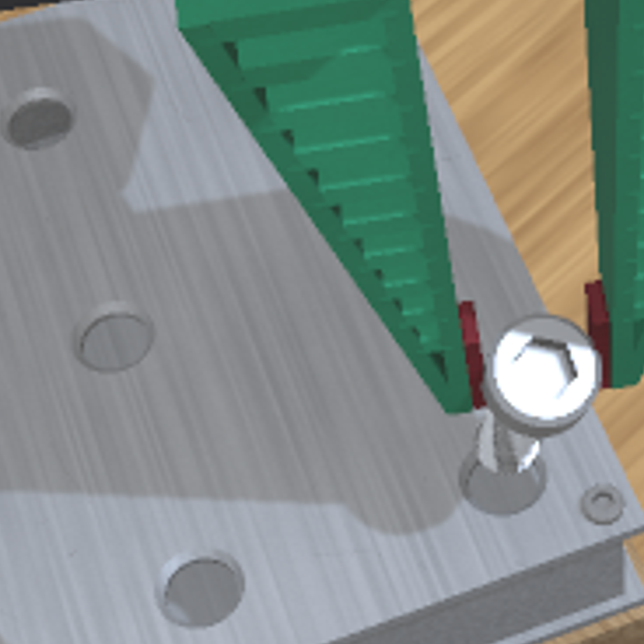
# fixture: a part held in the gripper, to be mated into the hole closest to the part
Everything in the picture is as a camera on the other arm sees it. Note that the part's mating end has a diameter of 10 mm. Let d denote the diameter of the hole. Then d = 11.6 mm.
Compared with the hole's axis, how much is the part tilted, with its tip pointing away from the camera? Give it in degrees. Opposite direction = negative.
19
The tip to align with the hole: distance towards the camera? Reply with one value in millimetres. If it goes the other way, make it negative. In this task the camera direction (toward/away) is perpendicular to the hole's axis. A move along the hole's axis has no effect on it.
0.9
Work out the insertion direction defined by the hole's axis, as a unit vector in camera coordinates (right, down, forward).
[0.05, 0.42, 0.90]
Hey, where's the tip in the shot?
(504, 444)
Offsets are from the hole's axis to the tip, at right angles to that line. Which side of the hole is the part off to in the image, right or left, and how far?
Right, 0.9 mm
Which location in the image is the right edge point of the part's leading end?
(534, 441)
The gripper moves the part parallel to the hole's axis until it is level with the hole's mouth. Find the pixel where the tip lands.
(508, 471)
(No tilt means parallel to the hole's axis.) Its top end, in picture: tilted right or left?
right
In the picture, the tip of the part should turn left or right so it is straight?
right
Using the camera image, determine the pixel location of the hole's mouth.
(503, 476)
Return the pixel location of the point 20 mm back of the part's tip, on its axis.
(521, 413)
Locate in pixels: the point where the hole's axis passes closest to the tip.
(499, 450)
